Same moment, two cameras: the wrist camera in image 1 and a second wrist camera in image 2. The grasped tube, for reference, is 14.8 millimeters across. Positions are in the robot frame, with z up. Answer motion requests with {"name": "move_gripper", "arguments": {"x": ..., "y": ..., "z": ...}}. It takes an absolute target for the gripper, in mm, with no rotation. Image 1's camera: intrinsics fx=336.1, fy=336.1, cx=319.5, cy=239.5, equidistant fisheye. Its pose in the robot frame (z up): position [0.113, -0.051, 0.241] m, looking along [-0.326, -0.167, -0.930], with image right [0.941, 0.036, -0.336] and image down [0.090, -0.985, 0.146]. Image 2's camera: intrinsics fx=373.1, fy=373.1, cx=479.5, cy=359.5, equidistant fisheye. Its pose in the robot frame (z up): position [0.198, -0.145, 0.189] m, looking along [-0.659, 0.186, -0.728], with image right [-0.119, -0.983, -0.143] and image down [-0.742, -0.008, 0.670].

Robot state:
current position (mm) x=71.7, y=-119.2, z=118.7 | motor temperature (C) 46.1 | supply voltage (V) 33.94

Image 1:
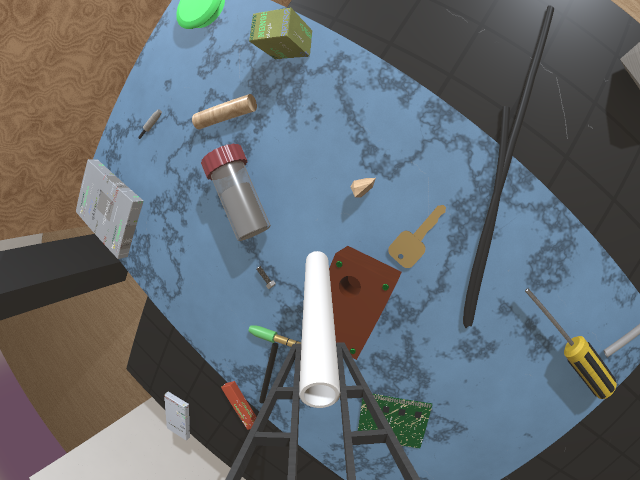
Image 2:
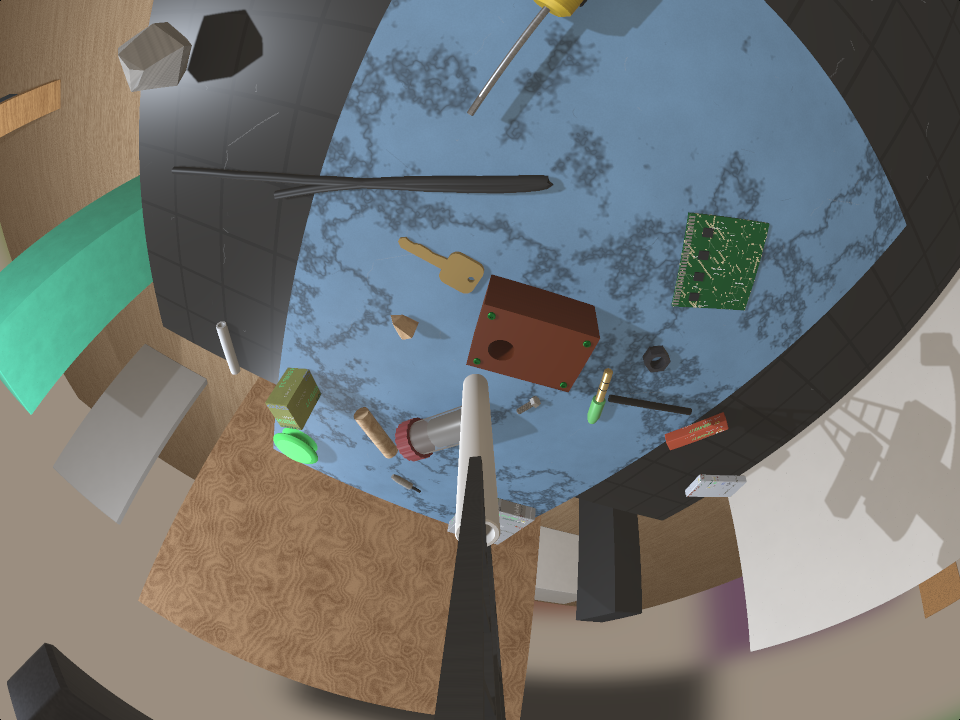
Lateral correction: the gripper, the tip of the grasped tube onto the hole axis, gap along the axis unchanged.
{"name": "move_gripper", "arguments": {"x": 93.1, "y": -135.6, "z": 118.7}}
